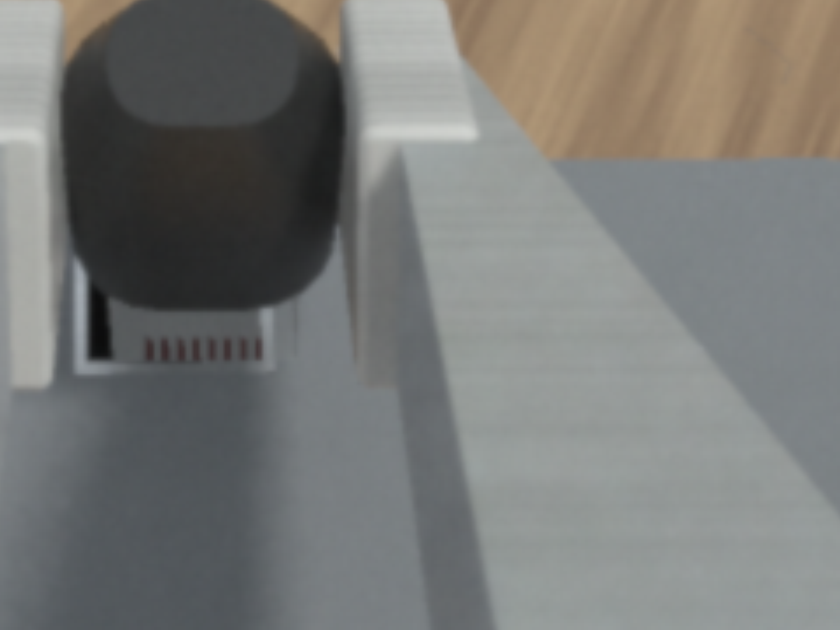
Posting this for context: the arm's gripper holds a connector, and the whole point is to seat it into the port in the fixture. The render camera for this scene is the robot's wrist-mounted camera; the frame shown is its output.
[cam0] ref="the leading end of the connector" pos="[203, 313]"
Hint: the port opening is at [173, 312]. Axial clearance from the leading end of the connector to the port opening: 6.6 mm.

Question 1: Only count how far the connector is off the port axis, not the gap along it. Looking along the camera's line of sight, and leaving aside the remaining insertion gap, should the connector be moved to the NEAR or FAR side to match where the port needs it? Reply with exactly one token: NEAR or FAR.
FAR
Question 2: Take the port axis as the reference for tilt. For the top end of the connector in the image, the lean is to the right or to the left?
left
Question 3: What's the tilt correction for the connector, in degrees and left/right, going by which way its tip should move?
2.5° left
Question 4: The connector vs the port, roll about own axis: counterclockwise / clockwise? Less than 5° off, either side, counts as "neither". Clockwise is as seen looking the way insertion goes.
neither
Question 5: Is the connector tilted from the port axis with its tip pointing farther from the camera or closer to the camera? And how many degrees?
Closer, 1.3°
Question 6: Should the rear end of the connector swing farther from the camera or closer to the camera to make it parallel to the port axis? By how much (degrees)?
Closer, 1.3°
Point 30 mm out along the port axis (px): [189, 115]
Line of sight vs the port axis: 21.6°
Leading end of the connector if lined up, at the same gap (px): [176, 274]
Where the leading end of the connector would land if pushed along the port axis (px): [200, 350]
